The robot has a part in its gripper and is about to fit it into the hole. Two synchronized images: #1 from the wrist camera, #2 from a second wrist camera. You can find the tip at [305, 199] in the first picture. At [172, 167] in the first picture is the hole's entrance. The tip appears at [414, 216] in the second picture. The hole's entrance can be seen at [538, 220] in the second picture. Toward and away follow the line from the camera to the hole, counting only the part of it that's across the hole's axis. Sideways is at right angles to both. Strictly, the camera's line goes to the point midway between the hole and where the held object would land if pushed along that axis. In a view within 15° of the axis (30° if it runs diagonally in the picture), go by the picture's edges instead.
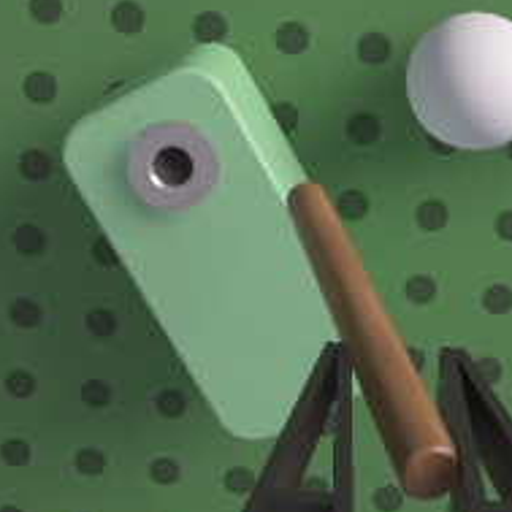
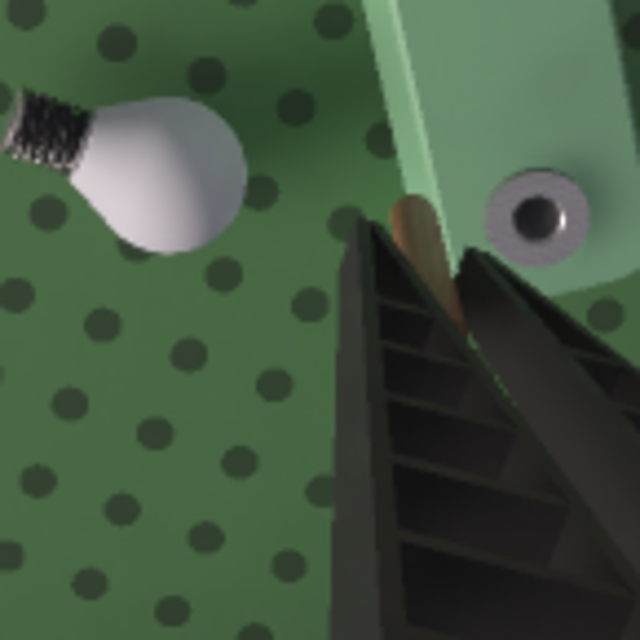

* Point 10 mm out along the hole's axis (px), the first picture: [161, 185]
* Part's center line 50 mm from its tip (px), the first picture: [395, 395]
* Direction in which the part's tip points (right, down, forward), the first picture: [-0.21, -0.32, 0.93]
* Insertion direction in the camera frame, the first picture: [0.02, -0.20, 0.98]
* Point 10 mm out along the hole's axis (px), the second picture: [559, 246]
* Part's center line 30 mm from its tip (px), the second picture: [423, 265]
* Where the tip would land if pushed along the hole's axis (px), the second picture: [392, 180]
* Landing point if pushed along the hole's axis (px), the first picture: [308, 174]

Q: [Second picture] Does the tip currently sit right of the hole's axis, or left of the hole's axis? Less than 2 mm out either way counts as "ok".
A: Left

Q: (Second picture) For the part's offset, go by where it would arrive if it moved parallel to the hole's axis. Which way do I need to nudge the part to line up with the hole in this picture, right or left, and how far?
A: Right, 22.2 mm

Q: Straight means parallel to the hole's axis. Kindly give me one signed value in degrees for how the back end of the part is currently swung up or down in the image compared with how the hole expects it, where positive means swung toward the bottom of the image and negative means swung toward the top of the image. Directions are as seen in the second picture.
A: -10.1°

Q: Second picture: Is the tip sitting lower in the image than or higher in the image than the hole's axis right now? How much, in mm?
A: Higher, 6.2 mm

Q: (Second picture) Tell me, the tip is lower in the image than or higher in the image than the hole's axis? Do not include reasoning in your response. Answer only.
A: Higher

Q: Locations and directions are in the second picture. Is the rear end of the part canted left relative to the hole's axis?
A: Yes

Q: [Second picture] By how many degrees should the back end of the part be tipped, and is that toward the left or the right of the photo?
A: 11.3°, toward the right.

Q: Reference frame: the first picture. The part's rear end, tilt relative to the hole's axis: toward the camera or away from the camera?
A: Away

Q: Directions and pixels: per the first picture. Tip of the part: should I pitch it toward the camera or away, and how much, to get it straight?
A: Away, 2.3°

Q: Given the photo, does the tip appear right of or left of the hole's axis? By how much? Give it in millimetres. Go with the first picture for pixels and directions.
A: Right, 22.0 mm
